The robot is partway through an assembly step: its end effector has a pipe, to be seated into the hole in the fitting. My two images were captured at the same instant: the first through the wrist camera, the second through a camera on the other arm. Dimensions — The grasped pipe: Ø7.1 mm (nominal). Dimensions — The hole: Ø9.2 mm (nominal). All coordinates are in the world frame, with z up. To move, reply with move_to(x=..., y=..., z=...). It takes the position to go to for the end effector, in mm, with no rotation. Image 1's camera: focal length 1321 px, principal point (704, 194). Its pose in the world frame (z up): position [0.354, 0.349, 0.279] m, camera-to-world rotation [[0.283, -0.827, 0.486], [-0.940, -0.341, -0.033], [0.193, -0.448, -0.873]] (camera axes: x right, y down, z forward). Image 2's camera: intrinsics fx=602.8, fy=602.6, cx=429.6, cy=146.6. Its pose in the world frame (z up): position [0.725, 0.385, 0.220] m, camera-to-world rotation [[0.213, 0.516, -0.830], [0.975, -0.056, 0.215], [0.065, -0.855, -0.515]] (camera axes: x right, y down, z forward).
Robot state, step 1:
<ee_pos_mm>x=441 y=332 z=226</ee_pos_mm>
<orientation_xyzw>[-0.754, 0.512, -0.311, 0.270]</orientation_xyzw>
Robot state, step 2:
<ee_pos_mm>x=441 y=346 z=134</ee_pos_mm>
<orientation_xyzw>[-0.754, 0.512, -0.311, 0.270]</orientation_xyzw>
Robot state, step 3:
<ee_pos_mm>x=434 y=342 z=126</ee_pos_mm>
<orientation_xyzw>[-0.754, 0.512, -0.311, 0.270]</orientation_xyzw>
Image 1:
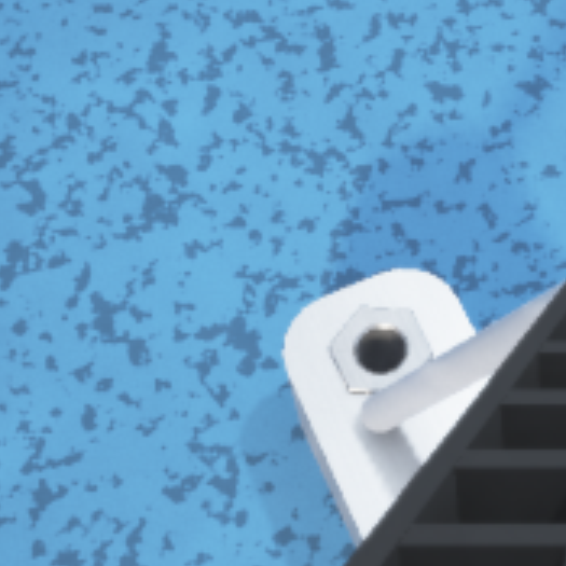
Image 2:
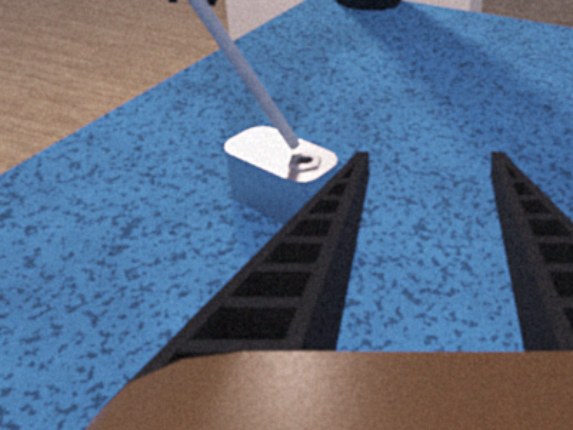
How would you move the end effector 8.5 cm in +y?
move_to(x=434, y=427, z=126)

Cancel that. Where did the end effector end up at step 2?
x=441 y=346 z=134
